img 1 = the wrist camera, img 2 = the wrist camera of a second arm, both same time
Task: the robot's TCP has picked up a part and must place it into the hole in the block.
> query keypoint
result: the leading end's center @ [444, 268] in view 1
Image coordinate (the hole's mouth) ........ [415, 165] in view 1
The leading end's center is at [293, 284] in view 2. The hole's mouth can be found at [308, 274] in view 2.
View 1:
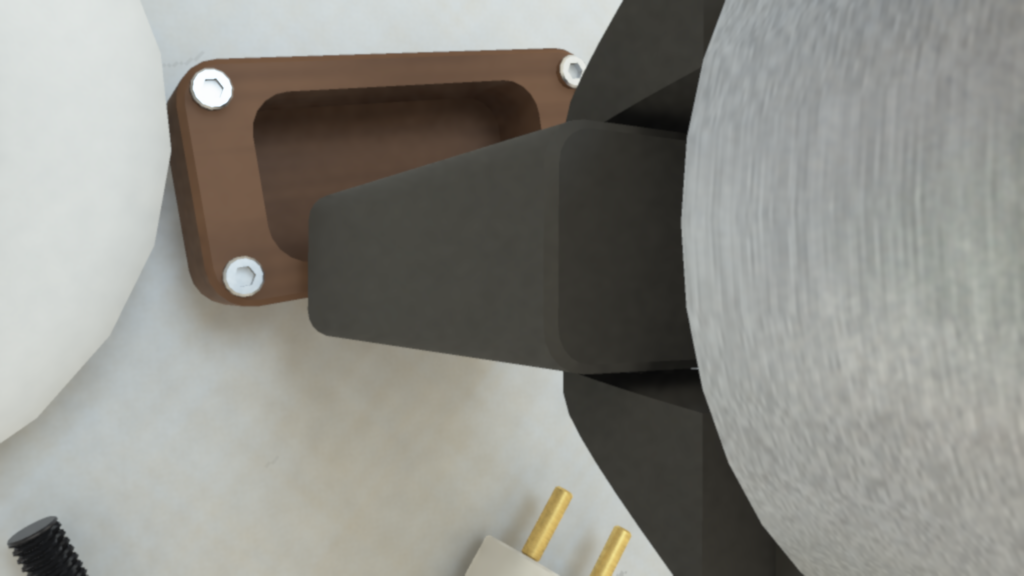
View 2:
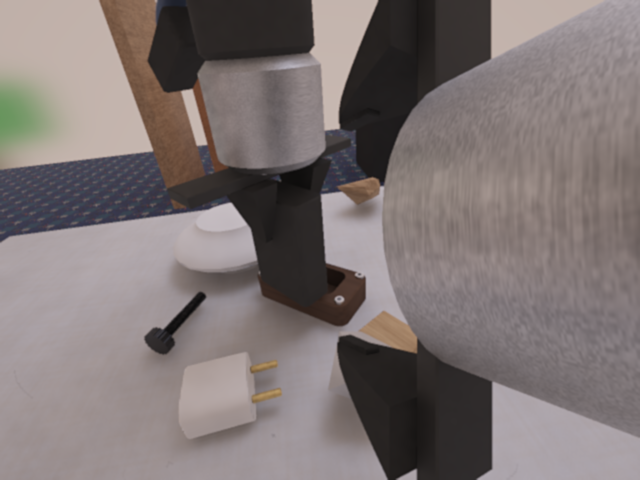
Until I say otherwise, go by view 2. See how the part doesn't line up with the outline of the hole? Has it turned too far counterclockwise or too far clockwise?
clockwise
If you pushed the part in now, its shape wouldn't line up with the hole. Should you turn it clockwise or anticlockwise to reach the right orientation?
Turn it anticlockwise.
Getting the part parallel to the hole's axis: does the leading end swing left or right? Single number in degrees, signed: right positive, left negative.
1.2
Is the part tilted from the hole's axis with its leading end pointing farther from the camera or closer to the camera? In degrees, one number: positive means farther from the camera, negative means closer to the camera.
1.2
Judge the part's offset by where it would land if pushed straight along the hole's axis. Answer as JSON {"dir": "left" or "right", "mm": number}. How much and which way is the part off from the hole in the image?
{"dir": "left", "mm": 12.3}
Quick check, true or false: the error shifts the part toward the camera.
True
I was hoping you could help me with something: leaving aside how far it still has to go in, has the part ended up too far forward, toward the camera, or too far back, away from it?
forward
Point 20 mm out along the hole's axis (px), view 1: [461, 149]
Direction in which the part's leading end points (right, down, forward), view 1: [-0.51, 0.01, 0.86]
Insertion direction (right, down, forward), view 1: [-0.49, 0.01, 0.87]
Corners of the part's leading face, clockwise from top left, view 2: [260, 279], [282, 265], [328, 291], [306, 308]
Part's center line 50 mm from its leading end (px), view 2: [284, 225]
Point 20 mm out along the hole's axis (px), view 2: [305, 253]
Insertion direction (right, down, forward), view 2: [0.09, 0.86, 0.51]
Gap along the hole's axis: 4.2 mm
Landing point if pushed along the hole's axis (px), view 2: [294, 289]
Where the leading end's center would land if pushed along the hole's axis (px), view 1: [435, 268]
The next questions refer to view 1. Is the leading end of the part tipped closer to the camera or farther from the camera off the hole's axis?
Closer
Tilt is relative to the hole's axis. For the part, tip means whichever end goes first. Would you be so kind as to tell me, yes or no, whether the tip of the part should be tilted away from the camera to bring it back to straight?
Yes
